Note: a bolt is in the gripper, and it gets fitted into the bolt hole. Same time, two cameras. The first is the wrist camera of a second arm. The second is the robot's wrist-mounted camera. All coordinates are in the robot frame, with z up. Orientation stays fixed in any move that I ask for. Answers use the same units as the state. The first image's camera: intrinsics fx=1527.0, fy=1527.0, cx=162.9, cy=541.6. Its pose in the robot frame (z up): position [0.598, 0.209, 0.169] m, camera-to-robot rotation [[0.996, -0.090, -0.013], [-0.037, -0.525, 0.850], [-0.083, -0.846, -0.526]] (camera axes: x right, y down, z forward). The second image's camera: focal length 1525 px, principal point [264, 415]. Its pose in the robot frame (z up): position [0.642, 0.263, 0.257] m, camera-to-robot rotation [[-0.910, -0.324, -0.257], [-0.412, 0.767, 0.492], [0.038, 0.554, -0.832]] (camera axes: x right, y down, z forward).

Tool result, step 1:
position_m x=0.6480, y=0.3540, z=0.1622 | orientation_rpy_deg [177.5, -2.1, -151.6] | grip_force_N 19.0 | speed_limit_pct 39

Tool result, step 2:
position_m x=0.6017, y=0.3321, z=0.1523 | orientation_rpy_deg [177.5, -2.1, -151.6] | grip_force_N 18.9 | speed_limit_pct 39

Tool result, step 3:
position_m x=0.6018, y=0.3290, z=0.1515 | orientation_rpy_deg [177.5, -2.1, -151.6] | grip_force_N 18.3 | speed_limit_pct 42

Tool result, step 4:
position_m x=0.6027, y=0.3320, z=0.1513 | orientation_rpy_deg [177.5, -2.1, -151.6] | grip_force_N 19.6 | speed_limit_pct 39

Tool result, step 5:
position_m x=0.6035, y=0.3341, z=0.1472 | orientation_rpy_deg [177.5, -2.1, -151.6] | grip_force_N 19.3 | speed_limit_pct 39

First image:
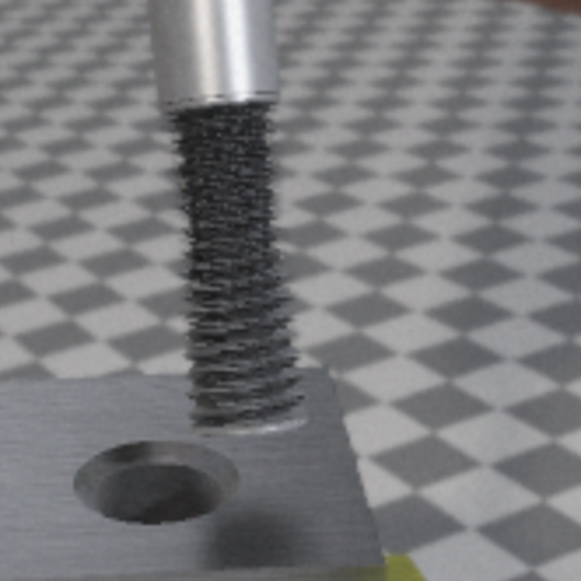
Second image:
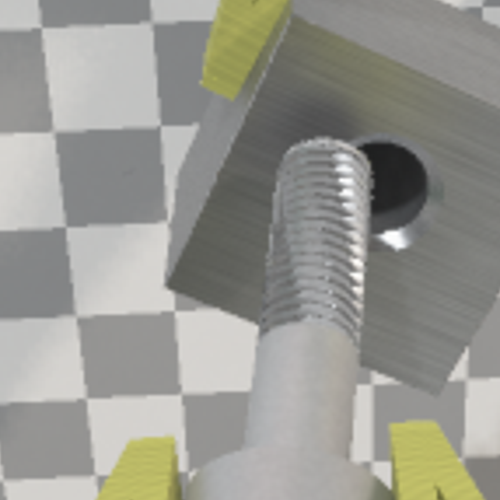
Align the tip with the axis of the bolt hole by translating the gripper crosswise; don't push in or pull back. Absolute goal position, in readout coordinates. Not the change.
x=0.5958, y=0.3361, z=0.1476
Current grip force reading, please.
19.3 N
